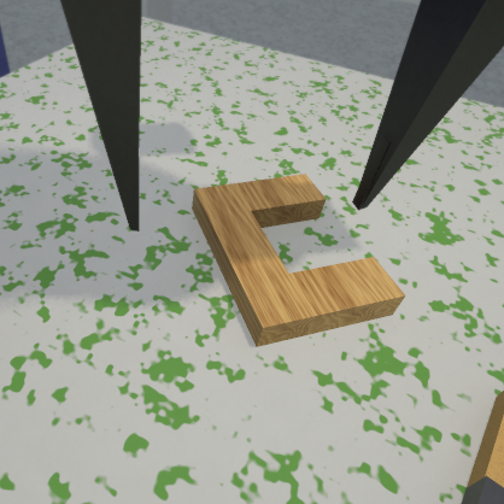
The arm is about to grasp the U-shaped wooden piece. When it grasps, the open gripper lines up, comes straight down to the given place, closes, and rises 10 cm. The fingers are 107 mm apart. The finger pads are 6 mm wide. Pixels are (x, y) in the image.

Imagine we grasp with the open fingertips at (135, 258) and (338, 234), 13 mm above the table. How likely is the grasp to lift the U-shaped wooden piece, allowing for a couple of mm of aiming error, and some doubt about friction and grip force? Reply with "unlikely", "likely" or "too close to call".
too close to call
